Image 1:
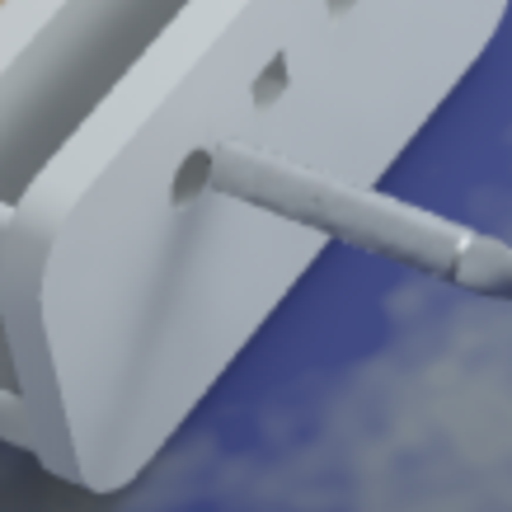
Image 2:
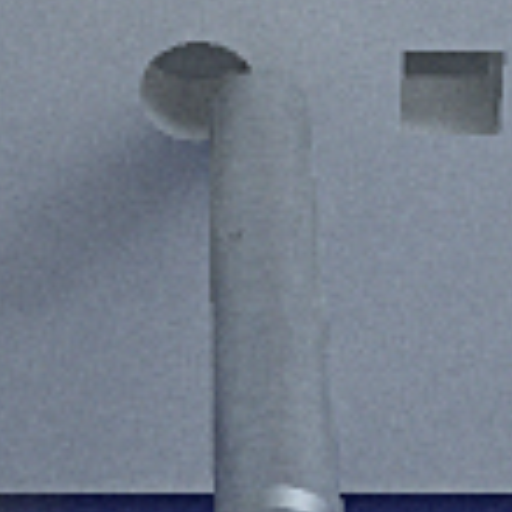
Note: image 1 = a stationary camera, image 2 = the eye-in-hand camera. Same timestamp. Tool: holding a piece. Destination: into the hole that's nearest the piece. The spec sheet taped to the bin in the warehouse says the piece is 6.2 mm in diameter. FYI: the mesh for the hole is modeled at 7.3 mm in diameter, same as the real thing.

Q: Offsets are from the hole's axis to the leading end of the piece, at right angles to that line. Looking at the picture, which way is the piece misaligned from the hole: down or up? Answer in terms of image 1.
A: Up
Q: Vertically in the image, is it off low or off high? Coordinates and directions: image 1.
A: High
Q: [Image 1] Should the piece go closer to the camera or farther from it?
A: Closer
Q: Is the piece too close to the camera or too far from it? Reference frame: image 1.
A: Too far
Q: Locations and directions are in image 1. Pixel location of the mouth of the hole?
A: (190, 179)
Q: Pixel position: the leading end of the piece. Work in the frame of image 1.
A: (219, 161)
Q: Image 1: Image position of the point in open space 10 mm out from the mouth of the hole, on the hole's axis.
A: (267, 209)
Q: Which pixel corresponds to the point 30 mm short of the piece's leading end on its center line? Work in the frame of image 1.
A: (452, 252)
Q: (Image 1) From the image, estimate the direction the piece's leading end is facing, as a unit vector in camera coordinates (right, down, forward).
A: [-0.90, -0.31, 0.30]
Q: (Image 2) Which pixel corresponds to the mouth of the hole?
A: (198, 92)
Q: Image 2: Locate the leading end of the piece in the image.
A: (259, 107)
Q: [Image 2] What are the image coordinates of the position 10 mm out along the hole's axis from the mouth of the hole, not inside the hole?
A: (199, 204)
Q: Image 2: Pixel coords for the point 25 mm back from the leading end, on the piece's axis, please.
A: (273, 430)
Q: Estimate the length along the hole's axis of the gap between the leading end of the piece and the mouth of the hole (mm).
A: 1.4 mm
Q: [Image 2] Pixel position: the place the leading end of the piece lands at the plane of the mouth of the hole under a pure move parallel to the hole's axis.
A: (258, 93)
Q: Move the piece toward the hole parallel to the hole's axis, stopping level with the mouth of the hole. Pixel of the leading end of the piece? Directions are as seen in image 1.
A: (209, 156)
